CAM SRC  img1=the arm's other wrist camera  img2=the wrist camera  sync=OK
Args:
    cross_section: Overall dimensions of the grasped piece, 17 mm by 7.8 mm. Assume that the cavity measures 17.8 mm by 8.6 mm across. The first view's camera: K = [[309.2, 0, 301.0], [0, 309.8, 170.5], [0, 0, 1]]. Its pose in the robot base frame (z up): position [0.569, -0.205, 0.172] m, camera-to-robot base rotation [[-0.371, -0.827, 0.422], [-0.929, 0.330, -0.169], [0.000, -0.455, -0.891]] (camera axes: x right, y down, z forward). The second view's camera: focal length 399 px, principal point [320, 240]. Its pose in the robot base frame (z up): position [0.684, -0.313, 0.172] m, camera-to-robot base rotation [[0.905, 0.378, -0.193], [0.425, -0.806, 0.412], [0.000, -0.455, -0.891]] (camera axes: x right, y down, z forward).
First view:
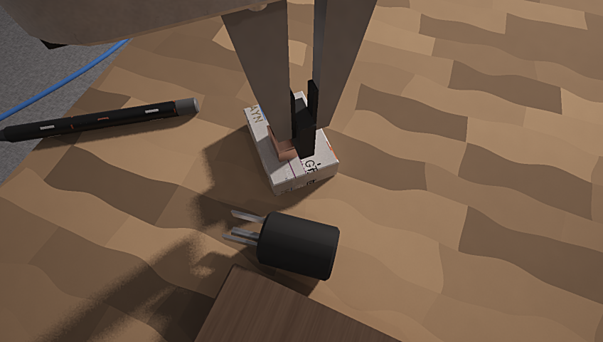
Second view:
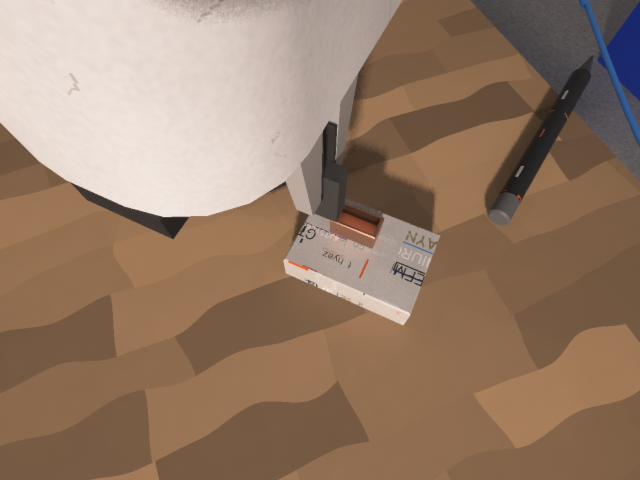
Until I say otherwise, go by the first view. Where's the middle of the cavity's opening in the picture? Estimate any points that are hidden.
[281, 136]

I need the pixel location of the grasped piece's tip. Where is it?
[301, 144]

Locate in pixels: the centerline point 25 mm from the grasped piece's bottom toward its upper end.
[301, 115]

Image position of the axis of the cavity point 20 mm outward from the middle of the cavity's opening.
[279, 114]

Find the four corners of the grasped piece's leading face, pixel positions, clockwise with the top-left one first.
[288, 134], [302, 129], [314, 155], [300, 160]

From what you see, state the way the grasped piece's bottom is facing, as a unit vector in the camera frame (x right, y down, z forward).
[0.00, 0.45, 0.89]

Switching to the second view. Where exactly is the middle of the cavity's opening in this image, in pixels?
[357, 218]

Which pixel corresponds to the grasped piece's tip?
[321, 207]

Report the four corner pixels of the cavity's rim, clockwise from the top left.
[342, 203], [380, 218], [373, 235], [334, 219]

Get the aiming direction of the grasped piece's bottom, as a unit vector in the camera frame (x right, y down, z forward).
[0.00, 0.45, 0.89]

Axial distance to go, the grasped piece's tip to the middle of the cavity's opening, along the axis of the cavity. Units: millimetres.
8.4 mm

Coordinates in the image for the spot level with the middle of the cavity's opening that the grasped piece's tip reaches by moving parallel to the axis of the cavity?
[320, 217]

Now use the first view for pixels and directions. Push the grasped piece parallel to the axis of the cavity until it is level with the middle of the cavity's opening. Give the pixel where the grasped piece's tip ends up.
[301, 152]

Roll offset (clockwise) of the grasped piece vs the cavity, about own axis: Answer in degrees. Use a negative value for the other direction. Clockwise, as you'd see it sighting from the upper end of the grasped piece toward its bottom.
0

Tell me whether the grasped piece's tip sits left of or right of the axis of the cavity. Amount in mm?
right, 10.2 mm

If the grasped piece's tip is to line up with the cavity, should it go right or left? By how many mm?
left, 10.2 mm

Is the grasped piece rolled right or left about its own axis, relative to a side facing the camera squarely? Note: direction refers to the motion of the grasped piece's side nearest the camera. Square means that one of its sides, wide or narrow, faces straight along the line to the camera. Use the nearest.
right

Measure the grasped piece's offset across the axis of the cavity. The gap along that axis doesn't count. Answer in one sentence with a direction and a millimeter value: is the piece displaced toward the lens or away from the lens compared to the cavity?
It is displaced 11.5 mm toward the lens.

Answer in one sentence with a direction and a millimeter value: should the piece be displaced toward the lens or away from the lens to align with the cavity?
It should be displaced 11.5 mm away from the lens.
